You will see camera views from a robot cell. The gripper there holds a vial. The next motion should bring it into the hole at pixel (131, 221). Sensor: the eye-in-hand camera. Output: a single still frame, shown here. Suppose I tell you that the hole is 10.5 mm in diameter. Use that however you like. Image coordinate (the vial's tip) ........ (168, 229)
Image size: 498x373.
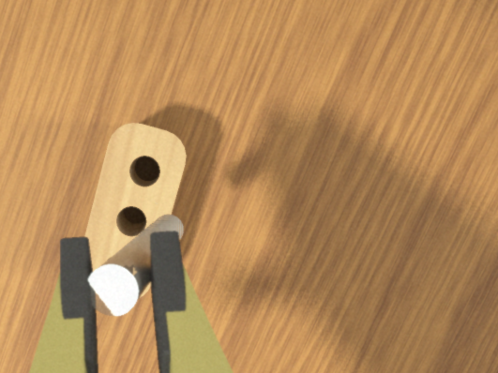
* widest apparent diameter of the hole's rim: 30 px
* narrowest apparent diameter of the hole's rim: 30 px
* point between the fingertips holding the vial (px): (121, 262)
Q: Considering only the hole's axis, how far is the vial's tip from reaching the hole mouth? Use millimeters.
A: Hard to tell from nearly end-on: about 15 to 38 mm. A look from the side would help.
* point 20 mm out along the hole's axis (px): (128, 228)
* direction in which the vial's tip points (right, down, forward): [0.15, -0.22, 0.96]
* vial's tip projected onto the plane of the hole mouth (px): (168, 219)
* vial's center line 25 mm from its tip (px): (157, 241)
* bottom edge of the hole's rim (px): (131, 236)
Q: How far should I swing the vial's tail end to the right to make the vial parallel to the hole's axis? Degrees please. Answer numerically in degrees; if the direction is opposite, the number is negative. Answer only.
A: +6.9
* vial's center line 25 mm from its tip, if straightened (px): (168, 241)
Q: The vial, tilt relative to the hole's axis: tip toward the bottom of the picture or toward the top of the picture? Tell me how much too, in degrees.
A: 0.3° up
